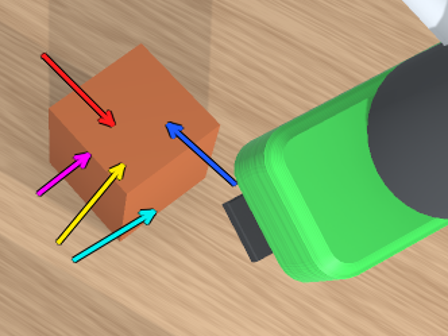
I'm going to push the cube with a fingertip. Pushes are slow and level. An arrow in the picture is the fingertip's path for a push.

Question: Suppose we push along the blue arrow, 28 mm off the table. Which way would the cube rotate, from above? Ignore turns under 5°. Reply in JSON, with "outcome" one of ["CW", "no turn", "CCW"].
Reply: {"outcome": "CCW"}
